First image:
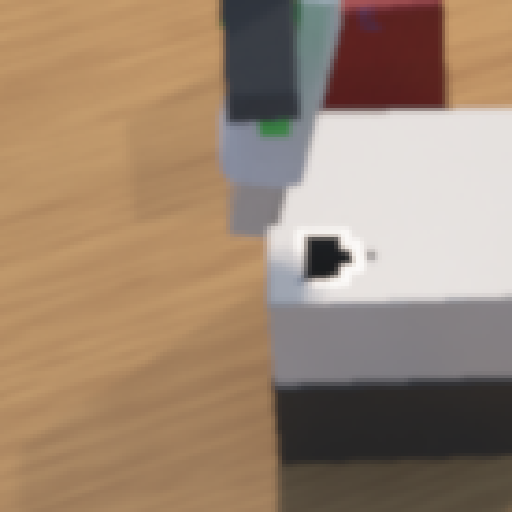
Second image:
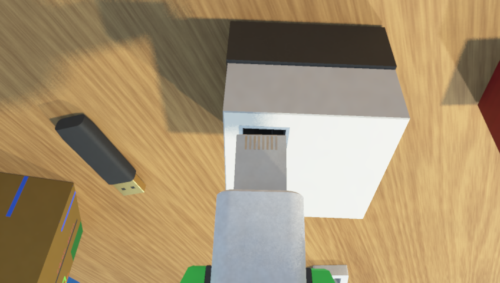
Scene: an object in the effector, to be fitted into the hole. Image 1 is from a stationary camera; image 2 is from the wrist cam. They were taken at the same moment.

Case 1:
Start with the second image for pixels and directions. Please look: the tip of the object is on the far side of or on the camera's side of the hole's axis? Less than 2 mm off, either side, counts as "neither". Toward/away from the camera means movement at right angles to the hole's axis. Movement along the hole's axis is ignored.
Camera's side

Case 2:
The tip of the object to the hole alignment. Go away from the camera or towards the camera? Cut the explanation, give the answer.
Away

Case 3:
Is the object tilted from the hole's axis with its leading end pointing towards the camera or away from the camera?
Towards

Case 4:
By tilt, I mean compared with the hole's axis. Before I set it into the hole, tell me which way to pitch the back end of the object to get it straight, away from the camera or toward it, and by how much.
Toward the camera by 12°
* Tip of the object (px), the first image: [247, 214]
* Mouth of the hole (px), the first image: [322, 257]
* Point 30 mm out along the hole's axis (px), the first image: [314, 130]
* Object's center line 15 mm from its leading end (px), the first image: [260, 151]
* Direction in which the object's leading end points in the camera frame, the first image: [-0.25, 0.67, 0.70]
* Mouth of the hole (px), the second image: [263, 137]
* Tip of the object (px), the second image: [261, 140]
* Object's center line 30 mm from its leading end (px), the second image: [258, 269]
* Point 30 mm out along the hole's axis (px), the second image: [262, 233]
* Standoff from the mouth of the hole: 12.0 mm
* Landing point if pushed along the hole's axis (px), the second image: [261, 105]
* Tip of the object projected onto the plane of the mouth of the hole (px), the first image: [251, 264]

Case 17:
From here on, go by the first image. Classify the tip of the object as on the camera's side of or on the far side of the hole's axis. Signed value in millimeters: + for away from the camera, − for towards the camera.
-0.5
